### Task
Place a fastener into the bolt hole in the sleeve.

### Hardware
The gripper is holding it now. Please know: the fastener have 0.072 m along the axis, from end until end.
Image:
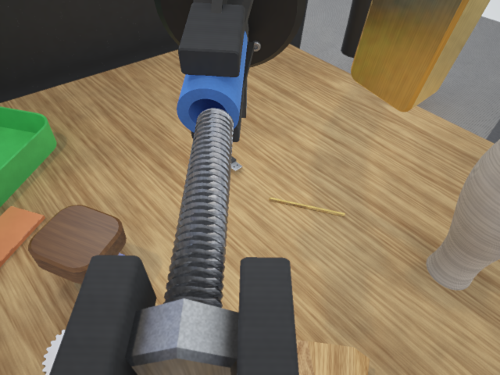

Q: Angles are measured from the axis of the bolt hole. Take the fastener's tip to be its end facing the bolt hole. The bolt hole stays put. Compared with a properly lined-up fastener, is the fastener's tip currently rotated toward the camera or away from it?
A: The tip is rotated 6° away from the camera.

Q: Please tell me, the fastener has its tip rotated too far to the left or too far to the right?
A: Too far to the left.

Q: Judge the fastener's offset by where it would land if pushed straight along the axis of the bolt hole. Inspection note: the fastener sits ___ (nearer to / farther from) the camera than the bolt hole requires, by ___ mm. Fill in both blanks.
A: Nearer to, 2.2 mm

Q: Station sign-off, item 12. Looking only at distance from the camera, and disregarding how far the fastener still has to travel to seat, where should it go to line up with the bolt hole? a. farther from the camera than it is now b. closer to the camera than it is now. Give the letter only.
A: a

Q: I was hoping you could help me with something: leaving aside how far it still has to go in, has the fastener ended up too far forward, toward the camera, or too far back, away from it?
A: forward

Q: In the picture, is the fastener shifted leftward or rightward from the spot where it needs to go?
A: It's shifted rightward.

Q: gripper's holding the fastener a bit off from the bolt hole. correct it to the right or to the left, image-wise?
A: to the left

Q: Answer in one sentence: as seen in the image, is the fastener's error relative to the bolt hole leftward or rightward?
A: Its error is rightward.
